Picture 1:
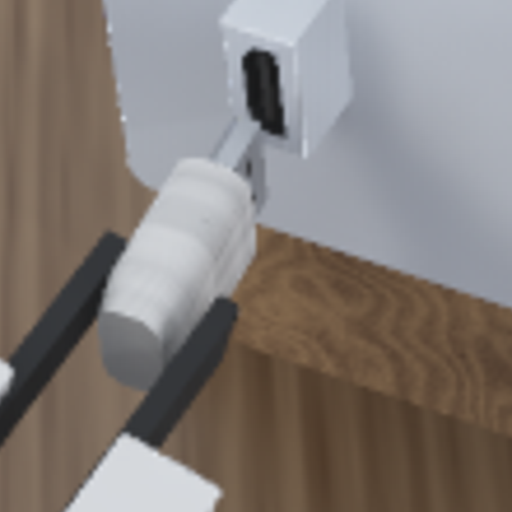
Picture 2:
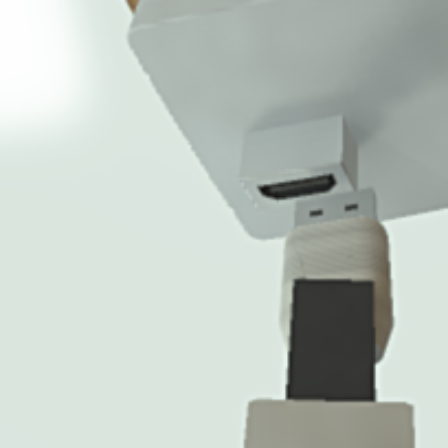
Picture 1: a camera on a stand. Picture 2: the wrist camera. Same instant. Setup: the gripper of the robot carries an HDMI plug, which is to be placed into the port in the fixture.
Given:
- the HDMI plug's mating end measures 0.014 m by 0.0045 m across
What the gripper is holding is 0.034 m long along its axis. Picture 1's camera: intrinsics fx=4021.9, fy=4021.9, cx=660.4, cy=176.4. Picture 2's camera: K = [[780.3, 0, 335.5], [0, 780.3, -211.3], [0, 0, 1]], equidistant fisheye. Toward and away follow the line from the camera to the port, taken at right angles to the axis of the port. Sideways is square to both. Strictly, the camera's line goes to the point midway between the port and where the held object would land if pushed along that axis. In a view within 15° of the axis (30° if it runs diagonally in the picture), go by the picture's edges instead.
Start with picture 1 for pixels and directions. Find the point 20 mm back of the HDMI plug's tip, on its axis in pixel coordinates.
(179, 270)
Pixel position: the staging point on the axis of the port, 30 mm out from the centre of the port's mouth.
(141, 254)
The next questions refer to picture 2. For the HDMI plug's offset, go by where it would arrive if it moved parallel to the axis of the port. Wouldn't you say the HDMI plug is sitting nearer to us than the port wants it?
Yes
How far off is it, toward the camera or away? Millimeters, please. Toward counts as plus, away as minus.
+2.1 mm
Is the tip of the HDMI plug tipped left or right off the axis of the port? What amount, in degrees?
0°
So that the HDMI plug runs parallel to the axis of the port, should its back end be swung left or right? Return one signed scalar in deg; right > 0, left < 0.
0
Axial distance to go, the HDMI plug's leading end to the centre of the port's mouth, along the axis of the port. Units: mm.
4.3 mm
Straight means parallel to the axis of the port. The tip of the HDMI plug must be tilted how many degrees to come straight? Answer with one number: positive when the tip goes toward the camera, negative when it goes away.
+5°
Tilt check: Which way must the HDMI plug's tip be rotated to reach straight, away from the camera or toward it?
The tip must be rotated 5° toward the camera.
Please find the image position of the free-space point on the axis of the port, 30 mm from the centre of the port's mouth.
(289, 326)
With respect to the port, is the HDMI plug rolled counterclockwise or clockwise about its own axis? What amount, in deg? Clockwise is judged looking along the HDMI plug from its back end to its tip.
3° clockwise
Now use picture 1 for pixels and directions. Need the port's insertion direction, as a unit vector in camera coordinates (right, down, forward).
[0.42, -0.65, 0.63]
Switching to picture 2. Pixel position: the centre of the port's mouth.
(298, 188)
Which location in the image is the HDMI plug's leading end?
(337, 201)
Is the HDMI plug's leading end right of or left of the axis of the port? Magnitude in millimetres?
7.0 mm right
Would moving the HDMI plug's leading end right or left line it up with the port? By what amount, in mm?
7.0 mm left
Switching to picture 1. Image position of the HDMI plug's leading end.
(248, 155)
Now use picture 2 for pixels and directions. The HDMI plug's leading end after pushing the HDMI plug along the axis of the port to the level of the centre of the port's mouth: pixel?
(337, 183)
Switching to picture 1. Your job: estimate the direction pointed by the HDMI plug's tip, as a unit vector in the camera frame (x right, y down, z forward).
[0.35, -0.70, 0.63]
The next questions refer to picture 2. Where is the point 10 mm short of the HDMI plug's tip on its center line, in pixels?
(336, 242)
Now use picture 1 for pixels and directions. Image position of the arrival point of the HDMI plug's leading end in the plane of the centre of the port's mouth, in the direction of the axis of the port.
(265, 132)
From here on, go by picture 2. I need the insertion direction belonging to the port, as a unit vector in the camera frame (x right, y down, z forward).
[0.02, -0.37, 0.93]
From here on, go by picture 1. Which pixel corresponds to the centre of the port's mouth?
(263, 91)
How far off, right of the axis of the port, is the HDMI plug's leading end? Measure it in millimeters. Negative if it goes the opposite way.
3.2
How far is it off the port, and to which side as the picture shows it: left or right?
3.2 mm to the right
